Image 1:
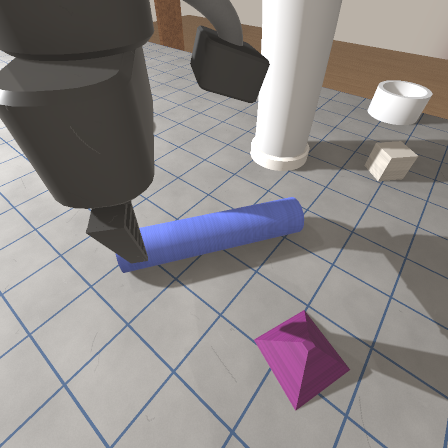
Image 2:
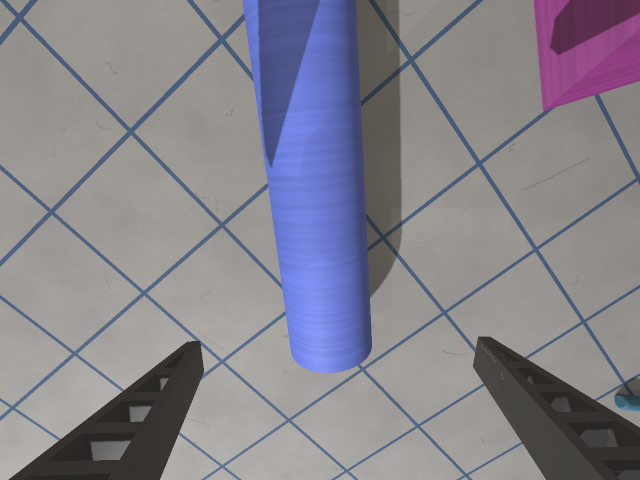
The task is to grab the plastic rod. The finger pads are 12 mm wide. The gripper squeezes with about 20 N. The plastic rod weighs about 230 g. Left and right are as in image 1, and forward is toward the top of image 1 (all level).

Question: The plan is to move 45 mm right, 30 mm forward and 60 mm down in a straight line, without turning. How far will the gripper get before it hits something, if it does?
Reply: All the way
